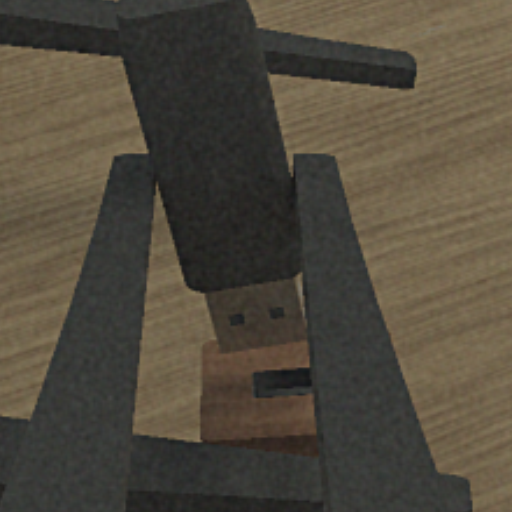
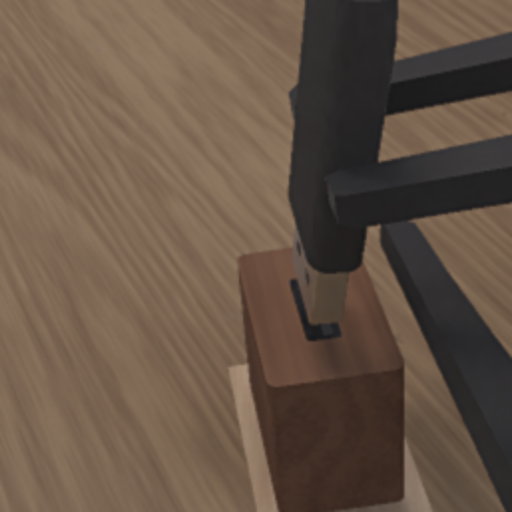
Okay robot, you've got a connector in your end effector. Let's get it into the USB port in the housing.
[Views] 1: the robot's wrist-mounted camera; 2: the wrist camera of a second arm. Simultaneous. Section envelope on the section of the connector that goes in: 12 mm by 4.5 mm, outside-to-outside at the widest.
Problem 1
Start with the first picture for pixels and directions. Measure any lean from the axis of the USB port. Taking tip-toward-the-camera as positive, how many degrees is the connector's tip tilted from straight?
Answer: -5 degrees
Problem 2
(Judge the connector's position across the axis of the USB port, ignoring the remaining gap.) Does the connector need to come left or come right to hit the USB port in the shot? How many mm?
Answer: Right, 4 mm
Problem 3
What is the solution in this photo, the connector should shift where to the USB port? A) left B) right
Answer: B
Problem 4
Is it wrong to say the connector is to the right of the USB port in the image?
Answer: Yes
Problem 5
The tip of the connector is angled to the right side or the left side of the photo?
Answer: It is angled to the right side.
